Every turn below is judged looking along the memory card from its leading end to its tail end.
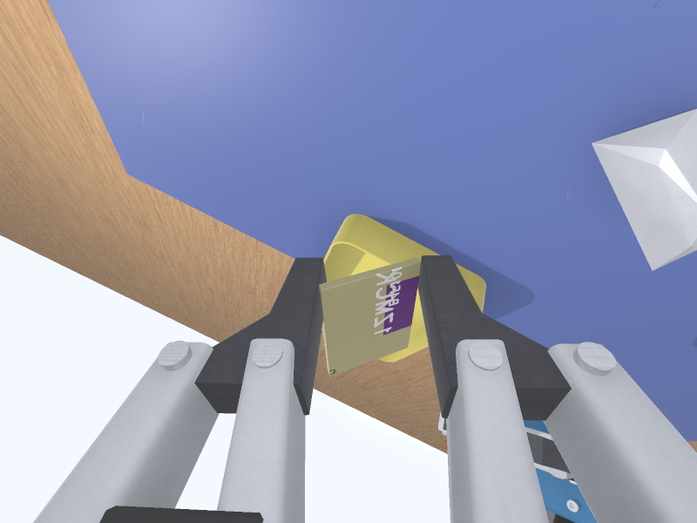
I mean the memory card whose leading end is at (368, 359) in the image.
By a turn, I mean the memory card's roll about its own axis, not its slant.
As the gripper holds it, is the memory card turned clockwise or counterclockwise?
clockwise

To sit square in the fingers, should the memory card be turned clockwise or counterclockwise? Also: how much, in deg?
counterclockwise, 25°

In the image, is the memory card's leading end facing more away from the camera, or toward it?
away
